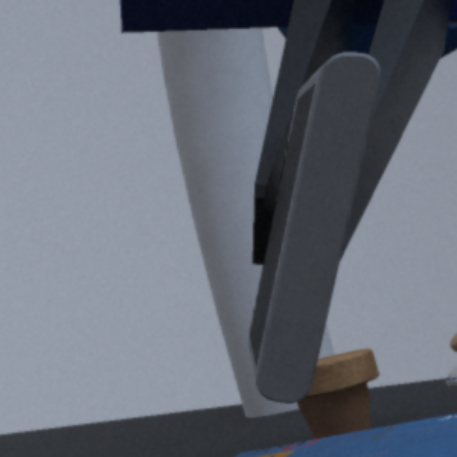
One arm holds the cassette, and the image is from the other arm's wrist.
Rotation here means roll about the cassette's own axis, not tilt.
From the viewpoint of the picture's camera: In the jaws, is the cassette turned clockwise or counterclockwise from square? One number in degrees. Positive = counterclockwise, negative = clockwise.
-4
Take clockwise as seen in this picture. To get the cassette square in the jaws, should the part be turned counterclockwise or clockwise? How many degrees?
Counterclockwise, 4 deg
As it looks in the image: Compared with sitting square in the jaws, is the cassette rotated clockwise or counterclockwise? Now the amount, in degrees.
Clockwise, 4 deg
